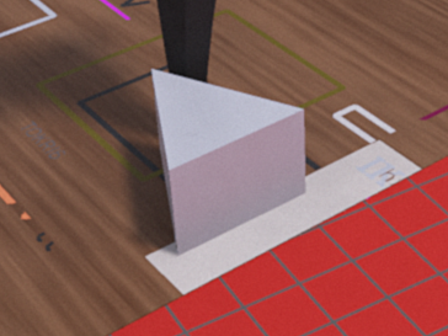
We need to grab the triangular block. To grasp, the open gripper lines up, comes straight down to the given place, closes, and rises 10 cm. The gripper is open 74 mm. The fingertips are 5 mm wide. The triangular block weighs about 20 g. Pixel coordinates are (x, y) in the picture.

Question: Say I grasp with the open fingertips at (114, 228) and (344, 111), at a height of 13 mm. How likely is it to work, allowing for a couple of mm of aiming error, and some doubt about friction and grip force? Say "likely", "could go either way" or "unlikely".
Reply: could go either way
